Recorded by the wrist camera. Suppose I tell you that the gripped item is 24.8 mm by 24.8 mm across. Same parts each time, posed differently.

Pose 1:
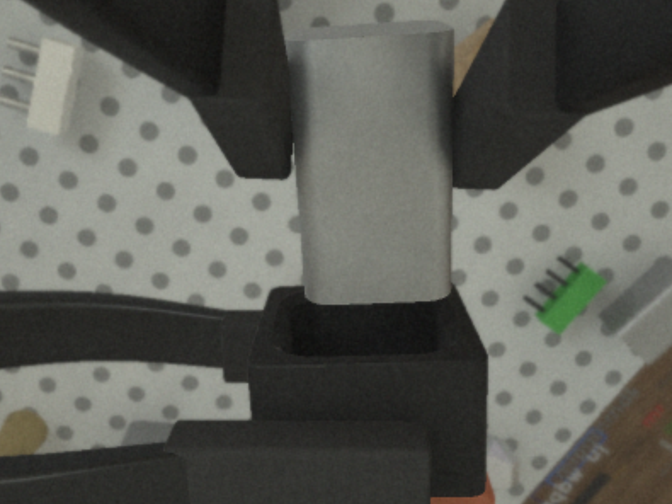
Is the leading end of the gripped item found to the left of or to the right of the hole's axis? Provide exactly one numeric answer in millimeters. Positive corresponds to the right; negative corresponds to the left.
2.4
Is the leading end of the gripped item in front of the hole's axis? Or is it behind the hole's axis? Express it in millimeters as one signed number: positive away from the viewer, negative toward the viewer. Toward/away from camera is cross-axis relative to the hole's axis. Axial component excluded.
-0.1
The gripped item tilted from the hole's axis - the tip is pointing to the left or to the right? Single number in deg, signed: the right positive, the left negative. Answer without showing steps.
0
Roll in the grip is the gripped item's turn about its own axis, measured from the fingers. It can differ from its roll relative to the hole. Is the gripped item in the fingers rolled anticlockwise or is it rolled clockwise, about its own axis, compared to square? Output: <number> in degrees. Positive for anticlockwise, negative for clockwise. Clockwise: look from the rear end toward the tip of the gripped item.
1
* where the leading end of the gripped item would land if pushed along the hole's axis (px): (376, 317)

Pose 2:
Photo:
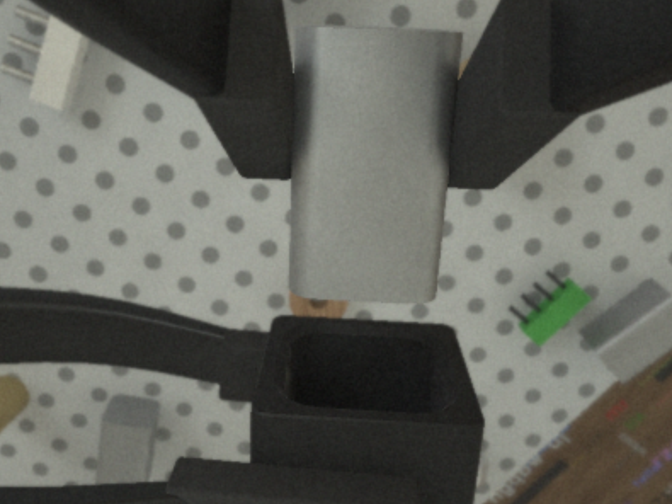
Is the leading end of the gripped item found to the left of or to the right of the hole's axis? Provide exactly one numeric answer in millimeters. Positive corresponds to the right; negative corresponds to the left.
-1.7
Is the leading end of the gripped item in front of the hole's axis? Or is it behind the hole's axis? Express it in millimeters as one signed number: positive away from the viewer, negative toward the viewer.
-1.2
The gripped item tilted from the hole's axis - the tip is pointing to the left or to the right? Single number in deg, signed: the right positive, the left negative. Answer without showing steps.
0
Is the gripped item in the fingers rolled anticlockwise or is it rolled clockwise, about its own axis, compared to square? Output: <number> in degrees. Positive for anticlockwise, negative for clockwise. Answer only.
0
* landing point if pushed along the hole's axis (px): (355, 364)

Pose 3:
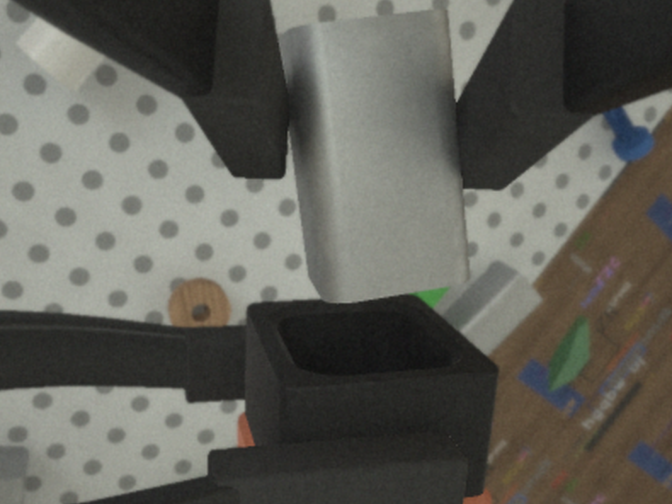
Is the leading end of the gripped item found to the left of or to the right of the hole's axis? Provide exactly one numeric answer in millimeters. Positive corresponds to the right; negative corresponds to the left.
3.4
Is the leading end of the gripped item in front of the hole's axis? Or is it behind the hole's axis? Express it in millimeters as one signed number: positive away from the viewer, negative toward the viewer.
-6.6
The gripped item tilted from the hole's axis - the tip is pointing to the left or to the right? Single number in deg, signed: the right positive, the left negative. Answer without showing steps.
10
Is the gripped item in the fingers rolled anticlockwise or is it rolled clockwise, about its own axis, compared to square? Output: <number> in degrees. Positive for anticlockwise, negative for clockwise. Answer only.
11
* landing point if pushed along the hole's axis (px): (379, 349)

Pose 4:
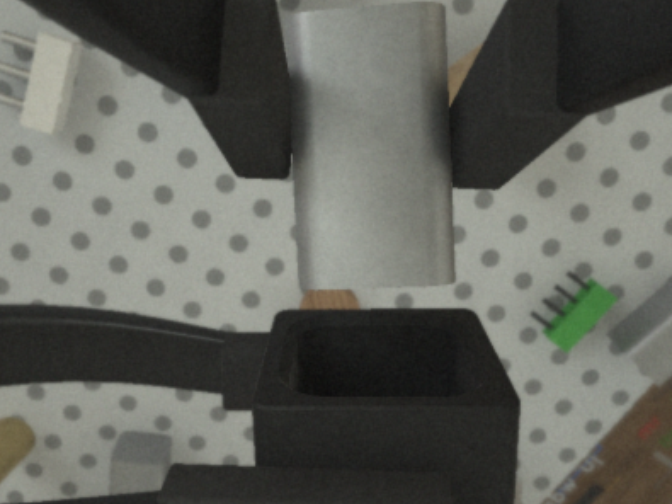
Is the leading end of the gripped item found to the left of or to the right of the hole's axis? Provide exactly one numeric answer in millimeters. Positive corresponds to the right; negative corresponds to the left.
-0.2
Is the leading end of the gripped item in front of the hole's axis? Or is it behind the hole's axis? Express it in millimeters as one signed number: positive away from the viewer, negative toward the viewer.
4.1
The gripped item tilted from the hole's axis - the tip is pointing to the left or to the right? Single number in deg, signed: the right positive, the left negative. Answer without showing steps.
2
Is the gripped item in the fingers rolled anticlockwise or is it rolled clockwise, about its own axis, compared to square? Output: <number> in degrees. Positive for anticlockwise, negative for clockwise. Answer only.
-5
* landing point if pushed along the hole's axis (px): (377, 339)

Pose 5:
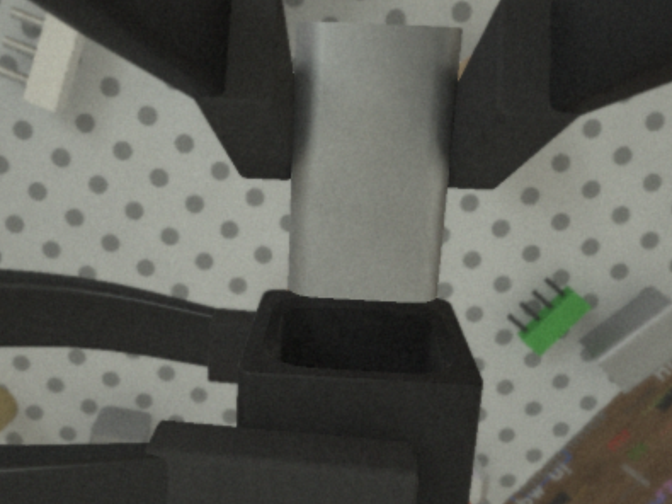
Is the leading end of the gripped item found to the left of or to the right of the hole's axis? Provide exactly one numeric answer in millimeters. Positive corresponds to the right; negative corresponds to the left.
0.0
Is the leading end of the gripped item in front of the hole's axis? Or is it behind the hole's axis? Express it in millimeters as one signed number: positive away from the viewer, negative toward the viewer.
0.0
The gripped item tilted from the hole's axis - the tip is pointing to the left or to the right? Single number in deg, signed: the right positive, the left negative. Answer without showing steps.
0
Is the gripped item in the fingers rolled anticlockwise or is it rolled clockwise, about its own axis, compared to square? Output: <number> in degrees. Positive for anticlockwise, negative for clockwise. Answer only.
0
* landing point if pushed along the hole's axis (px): (357, 329)

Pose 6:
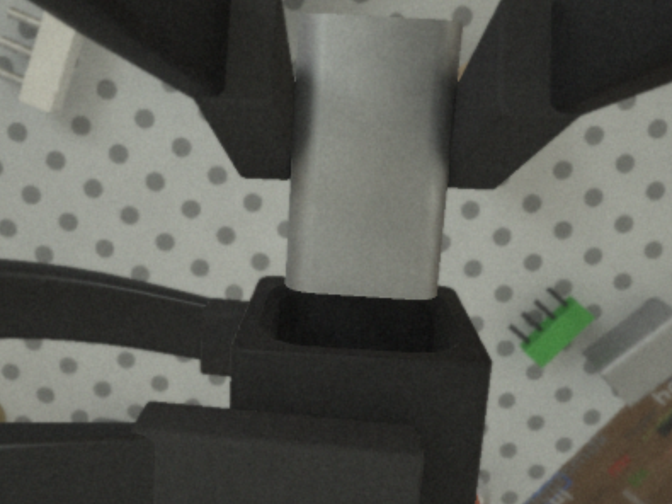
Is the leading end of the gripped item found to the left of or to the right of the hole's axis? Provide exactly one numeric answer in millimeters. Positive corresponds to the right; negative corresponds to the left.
-0.2
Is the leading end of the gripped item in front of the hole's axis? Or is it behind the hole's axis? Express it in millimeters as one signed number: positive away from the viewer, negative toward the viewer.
2.8
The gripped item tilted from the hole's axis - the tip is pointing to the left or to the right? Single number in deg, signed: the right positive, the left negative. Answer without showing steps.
0
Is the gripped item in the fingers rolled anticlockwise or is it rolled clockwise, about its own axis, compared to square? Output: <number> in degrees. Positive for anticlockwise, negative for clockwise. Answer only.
0
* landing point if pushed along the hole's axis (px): (357, 307)

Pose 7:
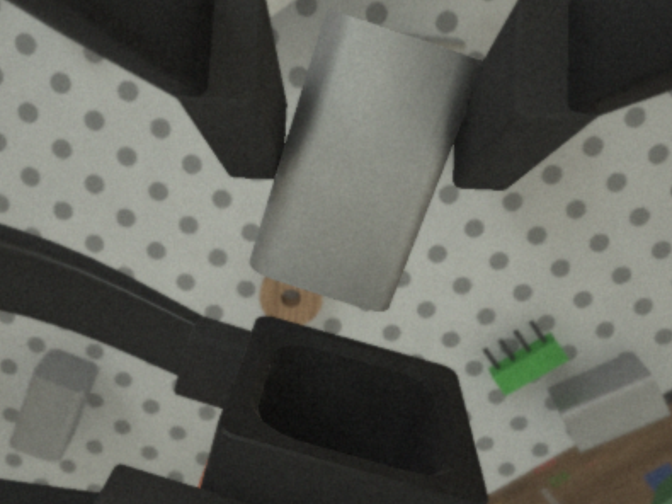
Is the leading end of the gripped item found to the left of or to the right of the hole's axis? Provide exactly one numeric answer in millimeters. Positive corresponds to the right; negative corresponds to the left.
-11.9
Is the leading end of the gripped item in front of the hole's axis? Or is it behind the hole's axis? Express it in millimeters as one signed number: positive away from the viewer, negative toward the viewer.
16.4
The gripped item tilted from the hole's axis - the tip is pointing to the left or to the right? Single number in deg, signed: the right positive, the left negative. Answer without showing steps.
-2
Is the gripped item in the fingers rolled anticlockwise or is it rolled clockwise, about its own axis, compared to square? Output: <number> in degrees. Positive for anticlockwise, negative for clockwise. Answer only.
-1
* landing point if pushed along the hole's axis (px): (303, 329)

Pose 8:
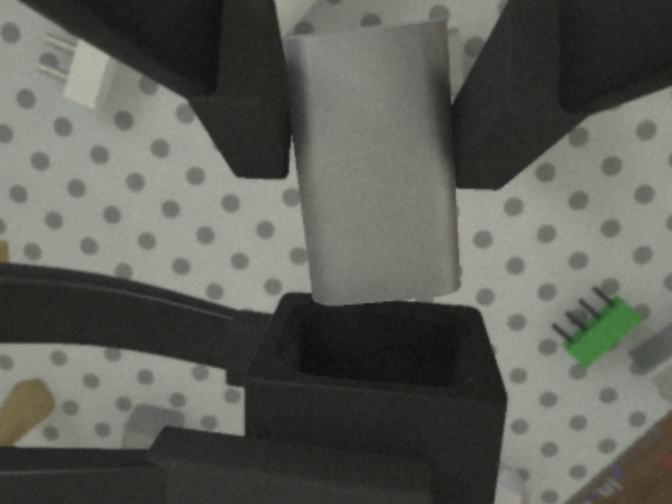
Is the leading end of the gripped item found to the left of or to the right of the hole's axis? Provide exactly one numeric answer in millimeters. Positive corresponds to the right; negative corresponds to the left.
0.3
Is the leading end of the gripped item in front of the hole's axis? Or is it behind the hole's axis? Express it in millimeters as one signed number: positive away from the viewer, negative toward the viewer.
7.7
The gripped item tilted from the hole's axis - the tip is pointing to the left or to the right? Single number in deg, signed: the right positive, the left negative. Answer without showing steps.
9
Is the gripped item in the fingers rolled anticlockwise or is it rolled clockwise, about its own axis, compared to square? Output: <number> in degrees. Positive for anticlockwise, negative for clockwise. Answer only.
0
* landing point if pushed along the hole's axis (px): (380, 320)
